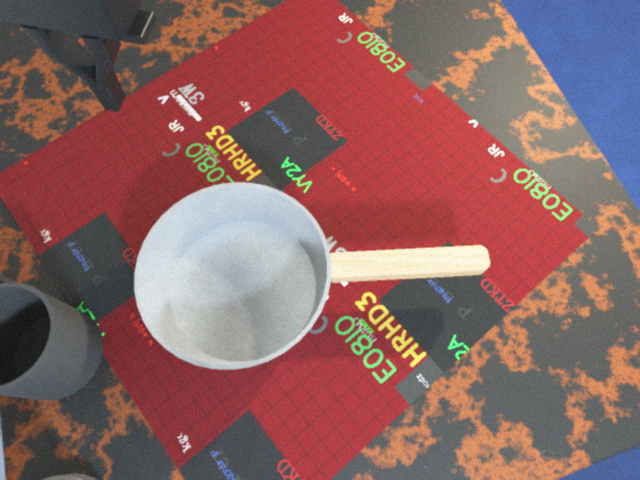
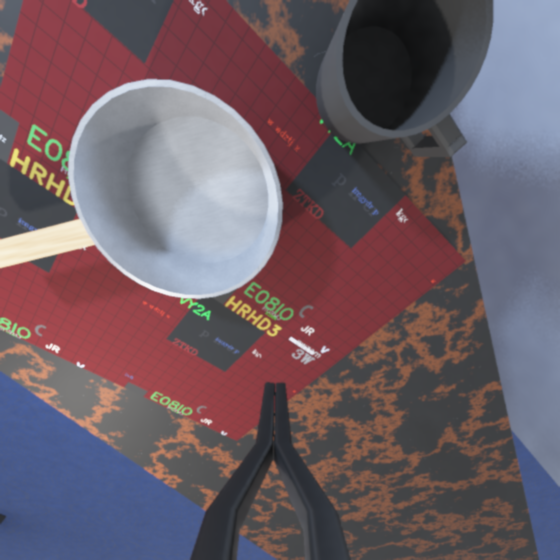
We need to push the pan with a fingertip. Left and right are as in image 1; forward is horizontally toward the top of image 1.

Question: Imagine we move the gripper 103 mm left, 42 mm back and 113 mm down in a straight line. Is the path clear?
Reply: Yes
